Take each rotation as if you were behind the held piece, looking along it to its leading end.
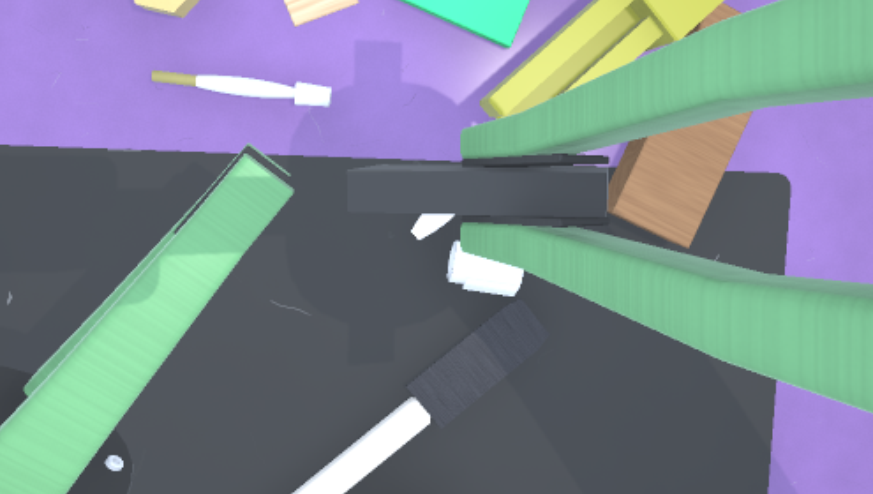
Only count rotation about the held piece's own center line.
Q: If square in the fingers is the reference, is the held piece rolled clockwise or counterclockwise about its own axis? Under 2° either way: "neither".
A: counterclockwise
